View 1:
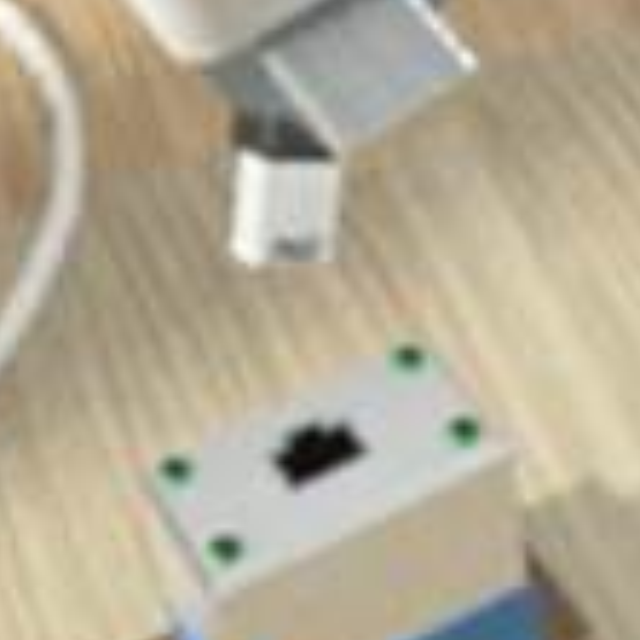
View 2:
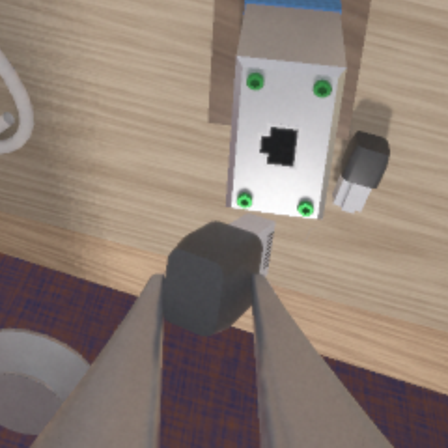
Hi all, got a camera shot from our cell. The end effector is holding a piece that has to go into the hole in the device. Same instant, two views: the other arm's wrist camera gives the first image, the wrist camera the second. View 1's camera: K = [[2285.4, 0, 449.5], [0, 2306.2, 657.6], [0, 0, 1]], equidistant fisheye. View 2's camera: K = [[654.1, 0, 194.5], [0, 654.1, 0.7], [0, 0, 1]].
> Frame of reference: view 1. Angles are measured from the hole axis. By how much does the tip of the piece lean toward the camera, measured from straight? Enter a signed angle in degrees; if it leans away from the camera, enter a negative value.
29°

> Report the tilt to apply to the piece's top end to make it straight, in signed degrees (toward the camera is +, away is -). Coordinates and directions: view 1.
+29°

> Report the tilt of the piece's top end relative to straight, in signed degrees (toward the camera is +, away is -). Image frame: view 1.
-29°

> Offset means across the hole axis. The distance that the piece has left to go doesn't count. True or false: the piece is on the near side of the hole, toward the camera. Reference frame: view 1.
False

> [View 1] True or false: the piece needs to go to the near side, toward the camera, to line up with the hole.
True

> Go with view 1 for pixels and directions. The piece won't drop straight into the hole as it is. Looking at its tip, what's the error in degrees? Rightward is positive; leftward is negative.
-16°

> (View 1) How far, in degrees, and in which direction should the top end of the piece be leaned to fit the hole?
16° to the left
